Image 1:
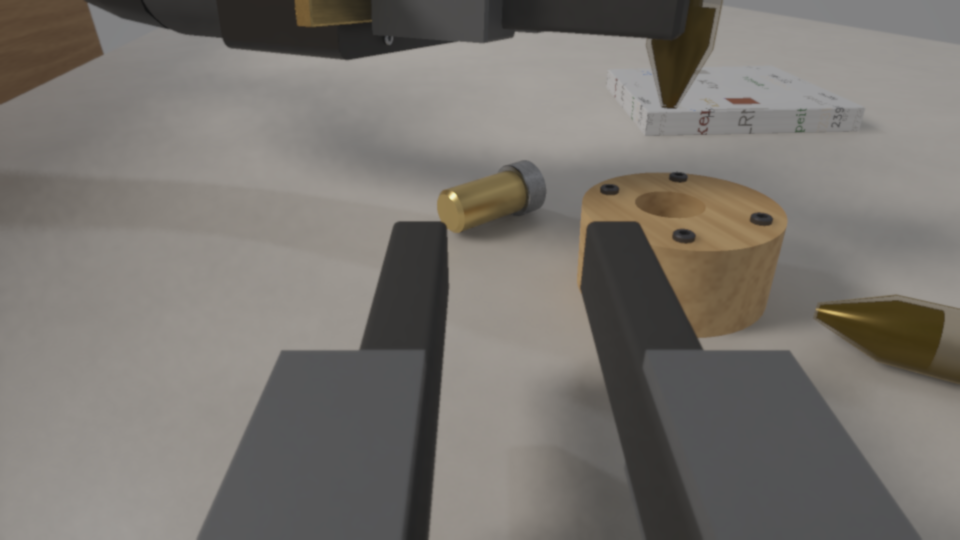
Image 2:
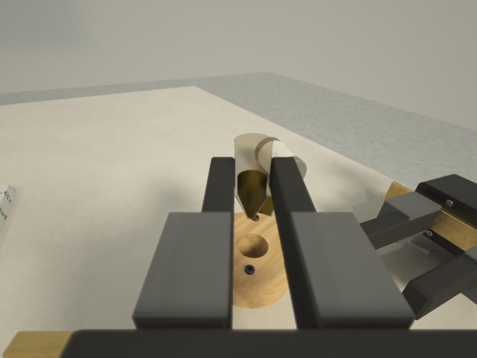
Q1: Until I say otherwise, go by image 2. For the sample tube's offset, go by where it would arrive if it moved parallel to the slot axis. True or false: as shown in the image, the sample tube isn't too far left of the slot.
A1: False
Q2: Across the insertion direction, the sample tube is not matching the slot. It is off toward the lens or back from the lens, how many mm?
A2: Toward the lens, 5.9 mm.
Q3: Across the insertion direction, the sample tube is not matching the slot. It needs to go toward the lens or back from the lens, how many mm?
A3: Back from the lens, 5.9 mm.
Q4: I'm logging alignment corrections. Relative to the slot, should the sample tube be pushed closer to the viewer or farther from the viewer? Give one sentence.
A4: It should be pushed farther from the viewer.
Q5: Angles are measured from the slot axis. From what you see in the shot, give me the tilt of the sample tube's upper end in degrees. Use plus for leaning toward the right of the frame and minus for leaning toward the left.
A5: -4°
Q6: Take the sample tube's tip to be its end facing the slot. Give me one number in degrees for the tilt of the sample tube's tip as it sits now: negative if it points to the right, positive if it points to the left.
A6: -4°
